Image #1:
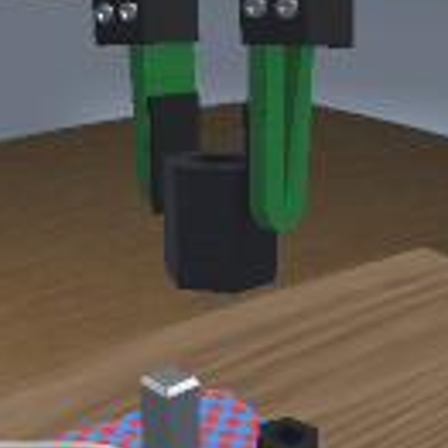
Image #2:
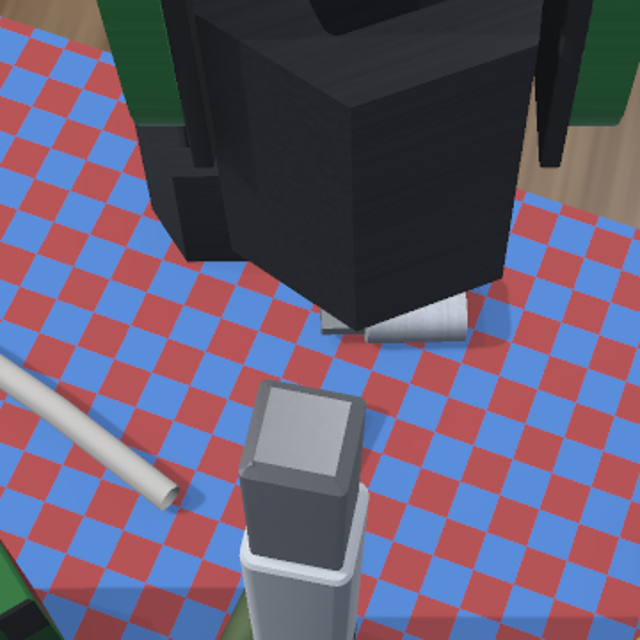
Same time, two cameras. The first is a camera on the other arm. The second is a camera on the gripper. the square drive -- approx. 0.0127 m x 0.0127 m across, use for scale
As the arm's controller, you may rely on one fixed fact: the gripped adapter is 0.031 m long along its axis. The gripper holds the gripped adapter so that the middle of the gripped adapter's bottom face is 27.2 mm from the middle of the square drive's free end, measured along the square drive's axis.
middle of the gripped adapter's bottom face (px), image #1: [219, 276]
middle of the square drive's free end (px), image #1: [169, 376]
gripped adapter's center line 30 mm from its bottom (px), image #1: [219, 164]
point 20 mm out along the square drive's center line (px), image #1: [168, 309]
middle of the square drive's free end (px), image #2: [302, 431]
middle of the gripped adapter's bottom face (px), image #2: [376, 201]
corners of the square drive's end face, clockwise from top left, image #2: [267, 381], [357, 398], [339, 482], [247, 464]
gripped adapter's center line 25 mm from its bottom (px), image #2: [376, 13]
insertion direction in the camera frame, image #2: [-0.04, 0.34, 0.94]
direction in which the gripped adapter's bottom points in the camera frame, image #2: [0.00, 0.39, 0.92]
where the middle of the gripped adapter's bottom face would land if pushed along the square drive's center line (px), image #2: [366, 331]
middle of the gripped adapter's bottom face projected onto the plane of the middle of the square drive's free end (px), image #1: [218, 367]
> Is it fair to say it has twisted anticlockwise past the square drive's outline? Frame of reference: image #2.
Yes
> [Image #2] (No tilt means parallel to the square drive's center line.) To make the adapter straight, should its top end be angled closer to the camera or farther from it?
It should be angled closer to the camera.
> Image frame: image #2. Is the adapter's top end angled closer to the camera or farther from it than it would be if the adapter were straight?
It's angled farther from the camera.
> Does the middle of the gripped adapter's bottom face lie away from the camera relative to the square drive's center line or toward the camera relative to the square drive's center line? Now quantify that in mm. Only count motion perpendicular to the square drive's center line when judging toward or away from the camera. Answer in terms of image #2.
away, 12.9 mm
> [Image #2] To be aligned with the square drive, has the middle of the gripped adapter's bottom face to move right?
no
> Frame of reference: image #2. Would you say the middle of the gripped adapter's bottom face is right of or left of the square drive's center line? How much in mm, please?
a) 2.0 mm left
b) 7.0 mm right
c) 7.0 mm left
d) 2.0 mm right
b
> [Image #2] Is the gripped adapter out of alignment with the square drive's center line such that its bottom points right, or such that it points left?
right
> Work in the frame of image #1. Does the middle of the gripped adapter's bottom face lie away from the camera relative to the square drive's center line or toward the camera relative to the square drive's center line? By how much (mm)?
away, 5.4 mm
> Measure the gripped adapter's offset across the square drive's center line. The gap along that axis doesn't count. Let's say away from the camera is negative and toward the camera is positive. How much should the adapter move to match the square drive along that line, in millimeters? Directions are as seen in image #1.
+5.4 mm
